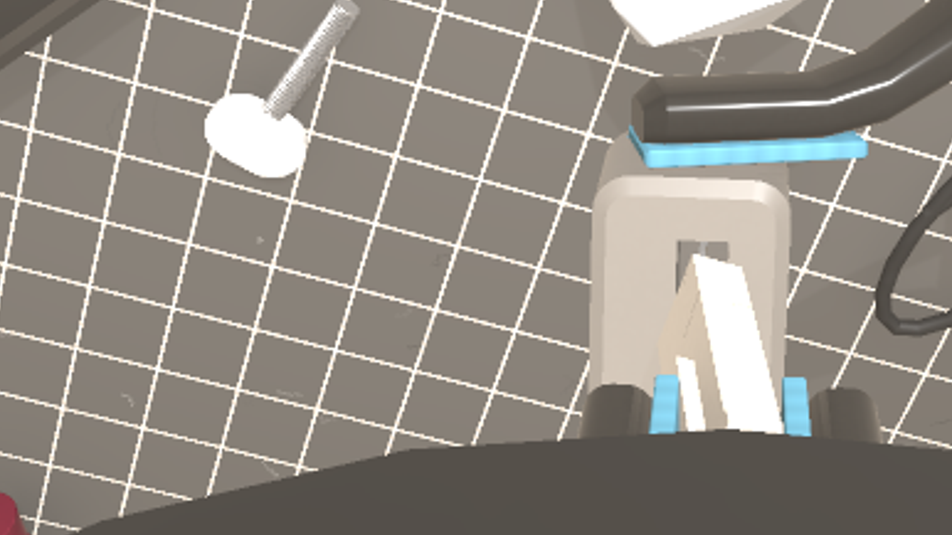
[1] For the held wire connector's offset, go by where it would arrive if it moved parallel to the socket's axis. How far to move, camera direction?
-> 3.8 mm away from the camera.
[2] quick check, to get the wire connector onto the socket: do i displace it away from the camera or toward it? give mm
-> away from the camera, 3.8 mm
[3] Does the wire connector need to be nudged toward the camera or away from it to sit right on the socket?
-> Away from it
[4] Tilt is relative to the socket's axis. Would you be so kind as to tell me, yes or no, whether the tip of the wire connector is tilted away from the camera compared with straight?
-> No
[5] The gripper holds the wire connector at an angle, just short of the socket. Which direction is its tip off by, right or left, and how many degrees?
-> Left, 7 degrees
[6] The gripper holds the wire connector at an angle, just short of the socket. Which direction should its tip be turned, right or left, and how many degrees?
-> Right, 7 degrees
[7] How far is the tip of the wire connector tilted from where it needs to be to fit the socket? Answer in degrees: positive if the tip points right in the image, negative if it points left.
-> -7°
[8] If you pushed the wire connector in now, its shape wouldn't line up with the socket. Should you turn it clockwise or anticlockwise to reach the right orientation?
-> Turn it anticlockwise.
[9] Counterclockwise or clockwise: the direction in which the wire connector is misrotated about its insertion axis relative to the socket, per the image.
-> clockwise
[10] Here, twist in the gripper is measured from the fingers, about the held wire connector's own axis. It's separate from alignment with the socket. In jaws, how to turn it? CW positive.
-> -20°
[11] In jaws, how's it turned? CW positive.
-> +20°
